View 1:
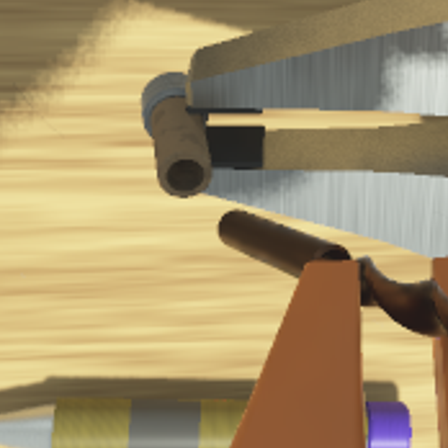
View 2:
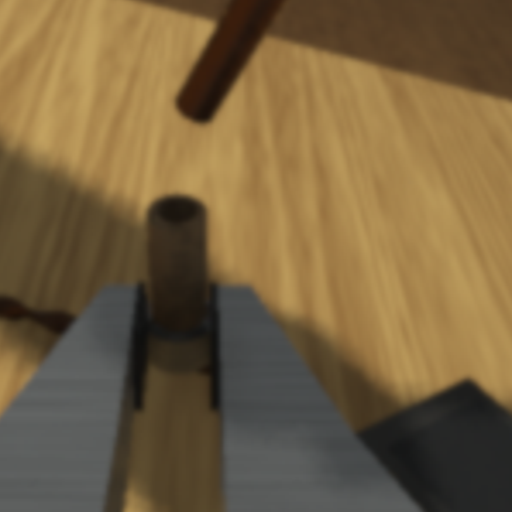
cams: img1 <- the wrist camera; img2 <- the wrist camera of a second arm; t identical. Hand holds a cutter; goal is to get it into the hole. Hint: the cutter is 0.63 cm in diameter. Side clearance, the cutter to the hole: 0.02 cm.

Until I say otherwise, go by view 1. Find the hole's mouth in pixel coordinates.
(185, 175)

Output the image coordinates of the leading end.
(234, 228)

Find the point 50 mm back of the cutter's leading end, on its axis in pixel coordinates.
(379, 287)

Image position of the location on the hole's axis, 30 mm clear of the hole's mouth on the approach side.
(201, 274)

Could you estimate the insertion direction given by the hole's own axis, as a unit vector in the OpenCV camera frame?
[-0.24, -0.45, 0.86]

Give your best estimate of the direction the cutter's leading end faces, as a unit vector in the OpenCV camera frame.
[-0.46, -0.03, 0.88]

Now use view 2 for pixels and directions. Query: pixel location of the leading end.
(193, 109)

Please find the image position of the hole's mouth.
(176, 210)

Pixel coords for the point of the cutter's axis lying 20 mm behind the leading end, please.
(253, 9)

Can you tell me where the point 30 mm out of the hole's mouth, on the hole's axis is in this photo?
(174, 42)

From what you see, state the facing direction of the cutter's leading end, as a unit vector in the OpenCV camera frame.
[-0.39, 0.66, 0.65]

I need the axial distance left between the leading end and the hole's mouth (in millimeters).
22.4 mm

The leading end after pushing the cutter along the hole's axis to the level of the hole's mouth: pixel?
(194, 234)

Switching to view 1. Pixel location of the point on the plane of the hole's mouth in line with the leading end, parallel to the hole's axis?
(219, 159)

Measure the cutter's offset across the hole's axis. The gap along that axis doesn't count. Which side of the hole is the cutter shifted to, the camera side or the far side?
The camera side, 2.0 mm.

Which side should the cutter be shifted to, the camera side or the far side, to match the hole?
The far side, 2.0 mm.

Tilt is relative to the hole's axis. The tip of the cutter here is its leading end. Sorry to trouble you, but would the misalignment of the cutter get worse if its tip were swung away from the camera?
Yes

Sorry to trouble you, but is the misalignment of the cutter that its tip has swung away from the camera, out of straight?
Yes

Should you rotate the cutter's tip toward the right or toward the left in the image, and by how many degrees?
Toward the right, 17.0°

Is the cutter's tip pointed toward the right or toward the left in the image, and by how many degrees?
Toward the left, 17.0°

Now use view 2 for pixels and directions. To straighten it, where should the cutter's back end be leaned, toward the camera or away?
It should be leaned away from the camera.

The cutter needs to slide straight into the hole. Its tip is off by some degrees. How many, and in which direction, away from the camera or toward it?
16.0 degrees, away from the camera.

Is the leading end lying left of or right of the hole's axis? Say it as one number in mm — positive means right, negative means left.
2.6

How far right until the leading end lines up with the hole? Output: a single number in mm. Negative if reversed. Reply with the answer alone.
-2.6
